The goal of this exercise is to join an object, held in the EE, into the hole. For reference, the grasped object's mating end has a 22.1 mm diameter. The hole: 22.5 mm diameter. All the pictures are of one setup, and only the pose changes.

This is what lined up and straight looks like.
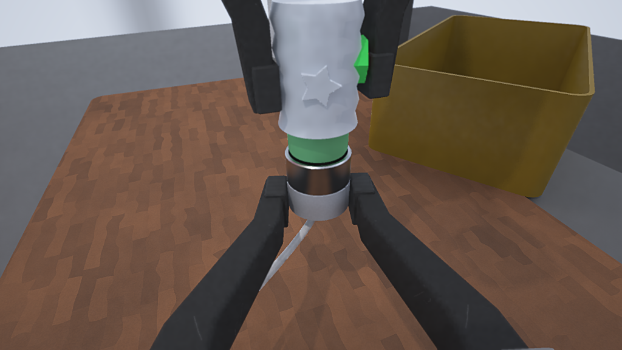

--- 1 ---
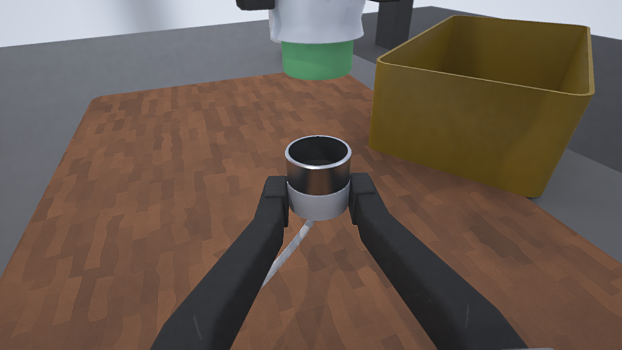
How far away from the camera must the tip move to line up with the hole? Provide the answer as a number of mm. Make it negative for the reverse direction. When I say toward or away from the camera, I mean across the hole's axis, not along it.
0

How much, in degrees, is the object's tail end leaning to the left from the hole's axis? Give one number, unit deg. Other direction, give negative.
0
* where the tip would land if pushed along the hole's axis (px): (318, 149)

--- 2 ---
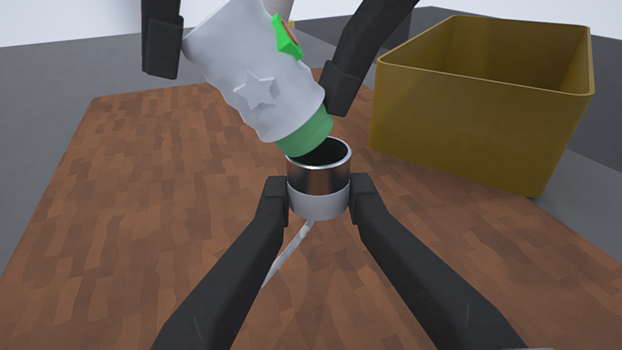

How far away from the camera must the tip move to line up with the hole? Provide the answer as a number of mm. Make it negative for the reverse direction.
0

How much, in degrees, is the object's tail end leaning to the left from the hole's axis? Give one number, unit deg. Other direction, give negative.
33
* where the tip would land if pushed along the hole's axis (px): (309, 149)

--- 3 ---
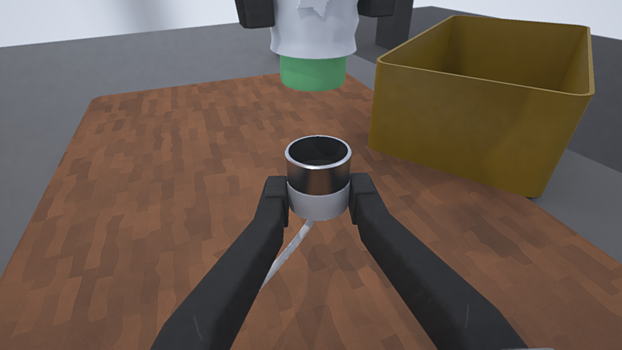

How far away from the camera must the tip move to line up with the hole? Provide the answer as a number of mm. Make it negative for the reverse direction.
-5

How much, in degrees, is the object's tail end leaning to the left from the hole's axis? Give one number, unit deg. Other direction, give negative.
-2
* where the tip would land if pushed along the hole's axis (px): (313, 143)

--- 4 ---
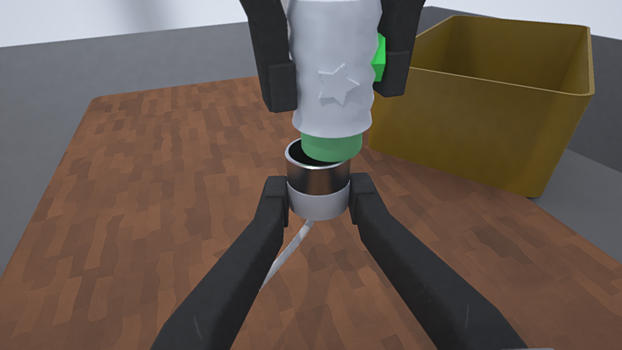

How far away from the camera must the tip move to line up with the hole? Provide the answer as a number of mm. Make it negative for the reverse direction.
0

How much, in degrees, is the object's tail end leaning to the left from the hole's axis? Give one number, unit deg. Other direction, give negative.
0
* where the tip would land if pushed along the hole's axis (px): (331, 150)

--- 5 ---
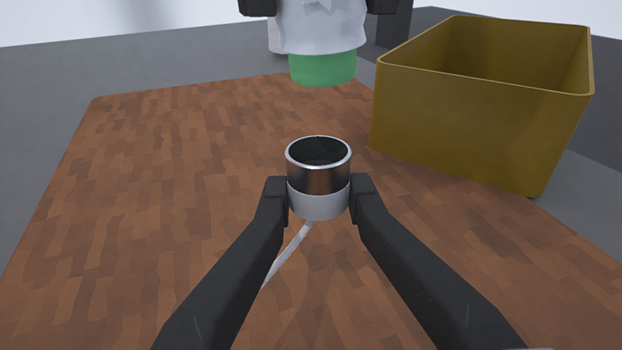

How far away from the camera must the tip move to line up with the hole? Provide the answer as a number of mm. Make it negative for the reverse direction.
-4

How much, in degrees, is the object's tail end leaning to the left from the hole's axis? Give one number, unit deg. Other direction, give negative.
3
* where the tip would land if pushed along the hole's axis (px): (323, 144)

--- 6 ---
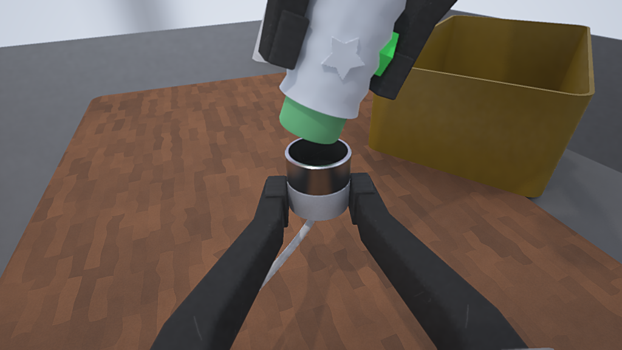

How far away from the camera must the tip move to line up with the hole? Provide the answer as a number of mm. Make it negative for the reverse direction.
2

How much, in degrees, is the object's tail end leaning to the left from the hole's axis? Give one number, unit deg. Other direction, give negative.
-21
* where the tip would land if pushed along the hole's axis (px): (309, 153)
